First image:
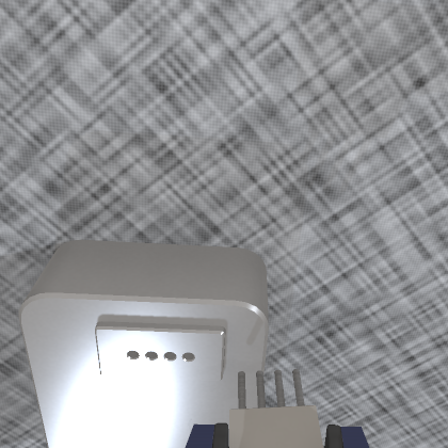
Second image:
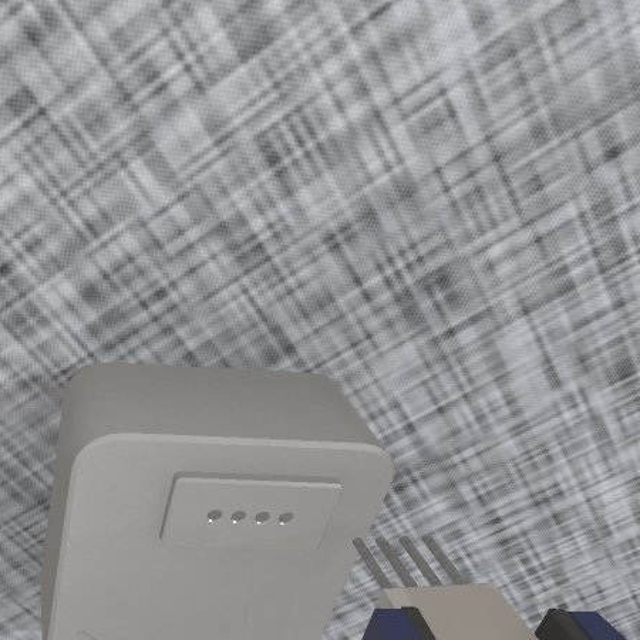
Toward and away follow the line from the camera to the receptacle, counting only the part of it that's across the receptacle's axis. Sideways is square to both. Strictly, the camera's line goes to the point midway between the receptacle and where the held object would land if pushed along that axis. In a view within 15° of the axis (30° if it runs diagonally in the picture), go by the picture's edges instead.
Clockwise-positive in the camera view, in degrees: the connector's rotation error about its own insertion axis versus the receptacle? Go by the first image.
-3°
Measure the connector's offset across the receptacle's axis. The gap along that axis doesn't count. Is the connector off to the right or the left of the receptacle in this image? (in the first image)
The right
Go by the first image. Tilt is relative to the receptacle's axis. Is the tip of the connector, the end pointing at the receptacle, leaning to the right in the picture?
No
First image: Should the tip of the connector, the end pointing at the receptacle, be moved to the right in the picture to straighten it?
Yes
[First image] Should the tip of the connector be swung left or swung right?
It should be swung right.
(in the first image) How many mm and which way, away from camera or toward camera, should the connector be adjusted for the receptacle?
0.9 mm toward the camera.
